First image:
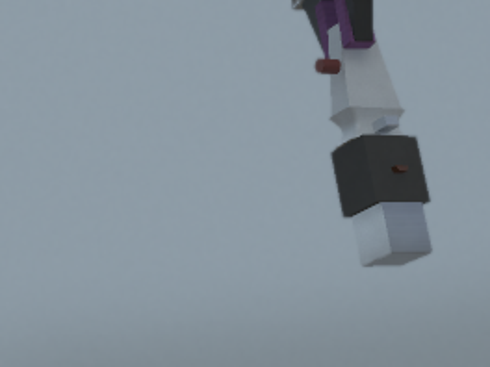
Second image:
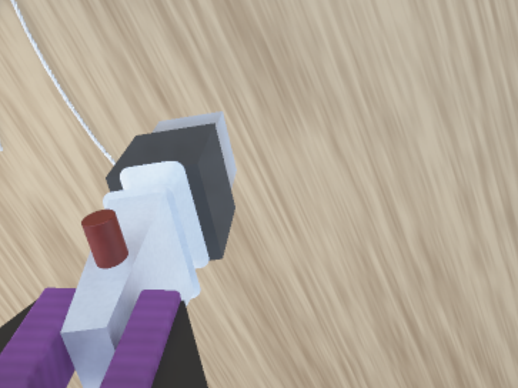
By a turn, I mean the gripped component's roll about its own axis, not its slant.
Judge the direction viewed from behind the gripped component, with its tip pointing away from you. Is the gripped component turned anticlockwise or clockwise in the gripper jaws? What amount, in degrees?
Anticlockwise, 10°
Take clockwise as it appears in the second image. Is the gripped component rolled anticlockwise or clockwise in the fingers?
Anticlockwise
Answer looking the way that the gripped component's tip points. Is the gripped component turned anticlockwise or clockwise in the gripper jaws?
Anticlockwise
